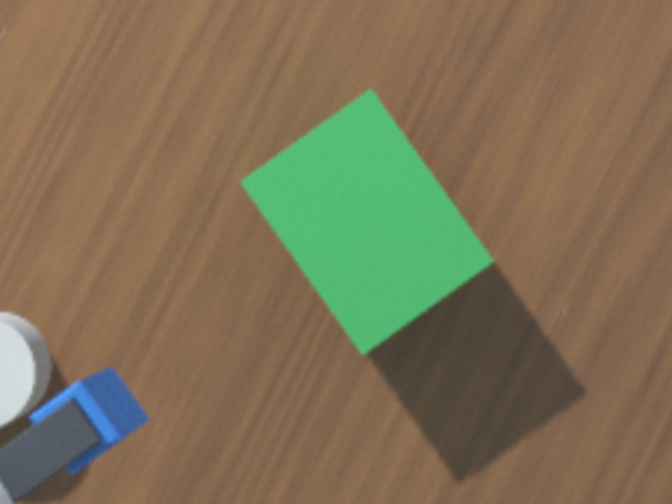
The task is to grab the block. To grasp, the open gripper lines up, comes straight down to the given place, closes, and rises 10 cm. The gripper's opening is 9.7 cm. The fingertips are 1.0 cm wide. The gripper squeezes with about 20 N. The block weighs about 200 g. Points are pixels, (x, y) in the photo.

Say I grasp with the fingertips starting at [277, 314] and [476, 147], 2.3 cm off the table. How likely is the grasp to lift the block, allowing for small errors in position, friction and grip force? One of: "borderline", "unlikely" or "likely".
likely
